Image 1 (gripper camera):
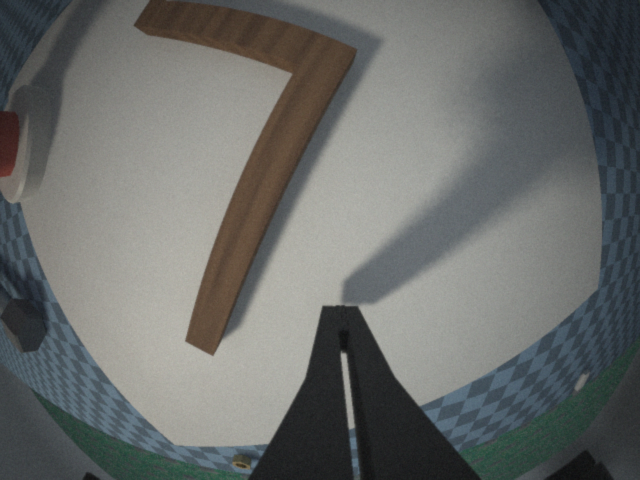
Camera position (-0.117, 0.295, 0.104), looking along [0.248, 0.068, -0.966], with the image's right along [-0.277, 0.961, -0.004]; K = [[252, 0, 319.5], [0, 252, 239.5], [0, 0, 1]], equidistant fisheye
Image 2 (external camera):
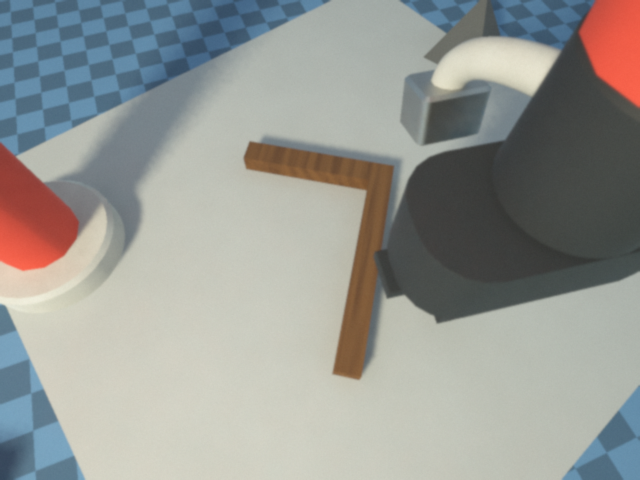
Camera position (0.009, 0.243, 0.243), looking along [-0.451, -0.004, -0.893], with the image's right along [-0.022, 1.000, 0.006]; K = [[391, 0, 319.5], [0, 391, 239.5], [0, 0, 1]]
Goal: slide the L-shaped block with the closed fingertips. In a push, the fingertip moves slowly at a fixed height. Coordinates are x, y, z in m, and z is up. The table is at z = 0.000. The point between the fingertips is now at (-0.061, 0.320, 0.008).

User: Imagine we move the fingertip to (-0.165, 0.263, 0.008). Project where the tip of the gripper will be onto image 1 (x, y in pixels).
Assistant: (276, 44)

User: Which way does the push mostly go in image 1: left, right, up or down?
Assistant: up

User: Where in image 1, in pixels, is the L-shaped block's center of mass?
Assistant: (233, 131)

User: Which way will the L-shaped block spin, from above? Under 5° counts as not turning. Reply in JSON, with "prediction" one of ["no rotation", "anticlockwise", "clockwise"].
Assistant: {"prediction": "anticlockwise"}

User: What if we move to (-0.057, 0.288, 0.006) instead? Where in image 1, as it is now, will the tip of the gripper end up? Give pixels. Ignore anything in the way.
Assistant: (267, 303)

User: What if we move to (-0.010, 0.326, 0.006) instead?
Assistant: (320, 388)

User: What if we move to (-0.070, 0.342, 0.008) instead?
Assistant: (391, 310)
